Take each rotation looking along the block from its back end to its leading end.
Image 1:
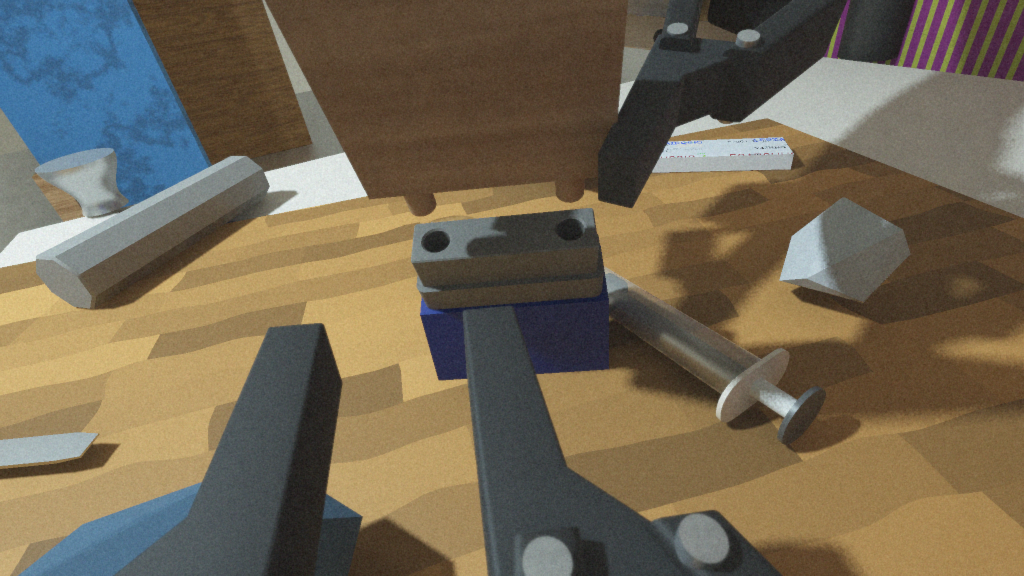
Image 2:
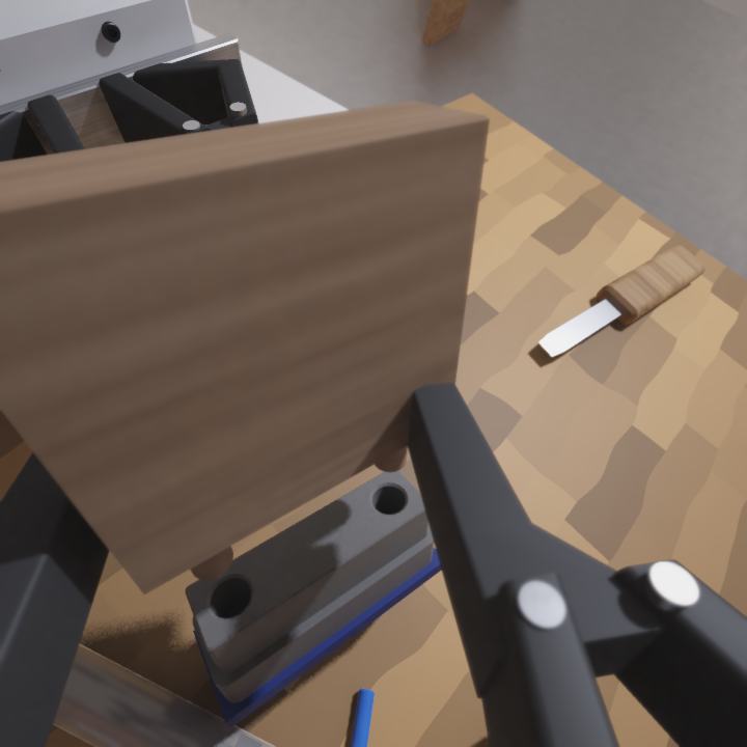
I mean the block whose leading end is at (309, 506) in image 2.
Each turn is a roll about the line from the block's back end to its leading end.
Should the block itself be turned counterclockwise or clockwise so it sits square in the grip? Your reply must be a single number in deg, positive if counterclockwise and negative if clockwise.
-26
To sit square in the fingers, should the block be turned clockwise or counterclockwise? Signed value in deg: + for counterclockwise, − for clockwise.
-26
